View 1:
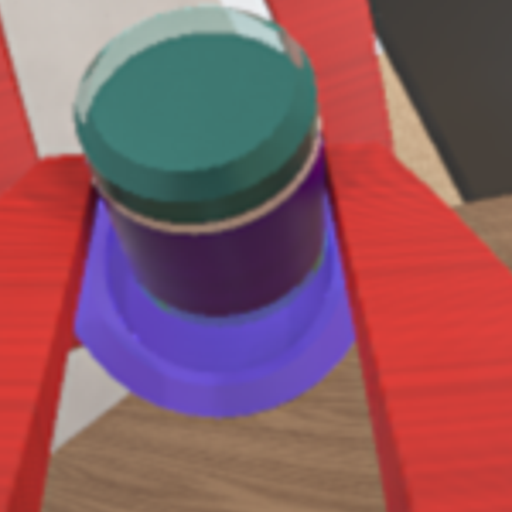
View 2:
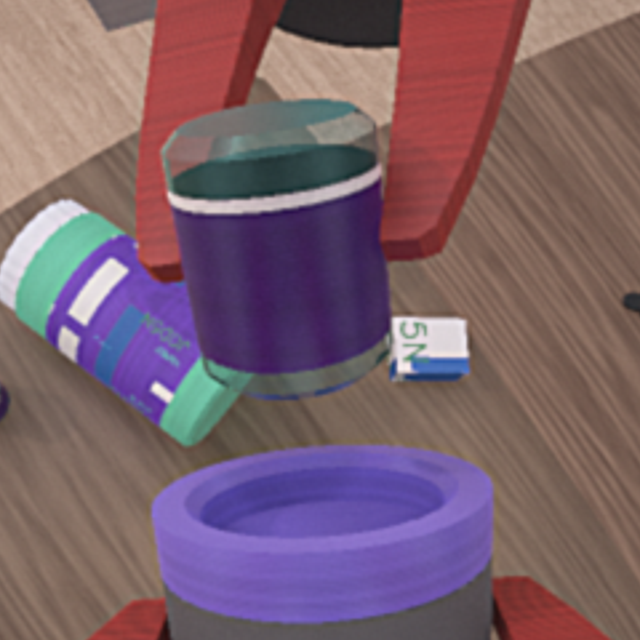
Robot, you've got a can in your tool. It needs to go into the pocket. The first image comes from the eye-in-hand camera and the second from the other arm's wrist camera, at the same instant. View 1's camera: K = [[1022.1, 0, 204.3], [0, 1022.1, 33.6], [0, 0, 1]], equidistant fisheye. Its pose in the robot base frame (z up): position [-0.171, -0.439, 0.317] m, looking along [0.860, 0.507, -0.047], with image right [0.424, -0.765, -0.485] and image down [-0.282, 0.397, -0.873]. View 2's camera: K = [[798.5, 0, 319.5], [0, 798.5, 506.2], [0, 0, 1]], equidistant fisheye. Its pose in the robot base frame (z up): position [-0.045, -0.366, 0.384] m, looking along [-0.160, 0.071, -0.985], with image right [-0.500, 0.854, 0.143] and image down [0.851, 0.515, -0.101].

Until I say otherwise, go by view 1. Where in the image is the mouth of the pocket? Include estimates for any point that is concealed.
x=217, y=256

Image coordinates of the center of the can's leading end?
x=228, y=243

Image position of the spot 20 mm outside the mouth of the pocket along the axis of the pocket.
x=208, y=228

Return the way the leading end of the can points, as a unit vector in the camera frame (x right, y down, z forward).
[0.13, 0.65, 0.74]

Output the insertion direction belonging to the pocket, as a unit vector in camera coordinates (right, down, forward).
[0.06, 0.37, 0.93]

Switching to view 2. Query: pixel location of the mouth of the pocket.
x=321, y=488

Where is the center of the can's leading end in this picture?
x=298, y=359

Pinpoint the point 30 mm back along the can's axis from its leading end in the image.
x=266, y=121

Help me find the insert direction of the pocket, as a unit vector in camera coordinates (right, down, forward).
[0.07, 0.94, 0.32]

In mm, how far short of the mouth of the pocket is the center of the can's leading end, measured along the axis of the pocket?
16 mm

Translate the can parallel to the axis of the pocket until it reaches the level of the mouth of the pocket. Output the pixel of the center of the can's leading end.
x=308, y=484

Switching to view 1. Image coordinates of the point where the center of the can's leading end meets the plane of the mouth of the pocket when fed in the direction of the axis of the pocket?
x=233, y=264

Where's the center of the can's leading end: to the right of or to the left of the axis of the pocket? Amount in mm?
Right, 2 mm

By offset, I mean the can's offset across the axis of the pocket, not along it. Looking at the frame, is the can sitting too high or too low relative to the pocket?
Too low

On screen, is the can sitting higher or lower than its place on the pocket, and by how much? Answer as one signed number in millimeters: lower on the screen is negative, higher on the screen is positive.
-1 mm

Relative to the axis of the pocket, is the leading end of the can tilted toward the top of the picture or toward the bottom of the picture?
Down

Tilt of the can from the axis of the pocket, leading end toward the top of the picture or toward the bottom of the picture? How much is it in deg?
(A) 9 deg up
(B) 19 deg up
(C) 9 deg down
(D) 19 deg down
D

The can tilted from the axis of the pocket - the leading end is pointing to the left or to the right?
Right

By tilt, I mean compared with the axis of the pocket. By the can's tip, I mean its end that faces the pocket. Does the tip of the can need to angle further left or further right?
Further left

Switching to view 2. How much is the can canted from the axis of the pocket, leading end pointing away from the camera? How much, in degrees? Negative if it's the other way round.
20

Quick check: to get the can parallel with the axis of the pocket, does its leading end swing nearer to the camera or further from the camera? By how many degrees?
Nearer, 20 deg
